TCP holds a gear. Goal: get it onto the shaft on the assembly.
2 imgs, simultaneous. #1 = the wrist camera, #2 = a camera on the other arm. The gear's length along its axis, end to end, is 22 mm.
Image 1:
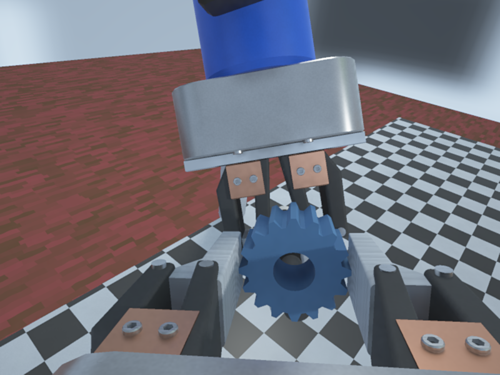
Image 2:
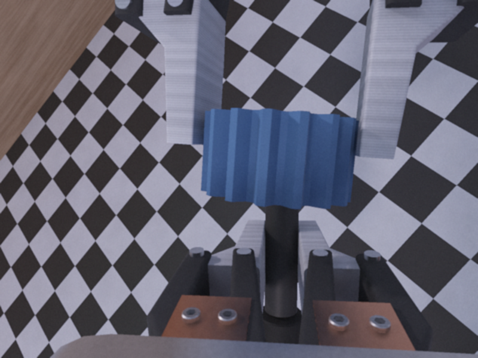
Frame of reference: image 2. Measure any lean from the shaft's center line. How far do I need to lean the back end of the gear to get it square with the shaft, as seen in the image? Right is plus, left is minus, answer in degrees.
-4°

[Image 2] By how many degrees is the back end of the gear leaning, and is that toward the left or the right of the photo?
4°, toward the right.

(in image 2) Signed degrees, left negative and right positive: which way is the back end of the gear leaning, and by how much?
+4°

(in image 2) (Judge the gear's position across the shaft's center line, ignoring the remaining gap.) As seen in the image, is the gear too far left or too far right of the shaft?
Too far left

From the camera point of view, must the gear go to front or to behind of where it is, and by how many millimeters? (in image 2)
To behind, 33.3 mm

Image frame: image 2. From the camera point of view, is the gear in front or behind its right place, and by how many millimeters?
In front, 33.3 mm

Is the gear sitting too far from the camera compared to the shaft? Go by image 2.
No
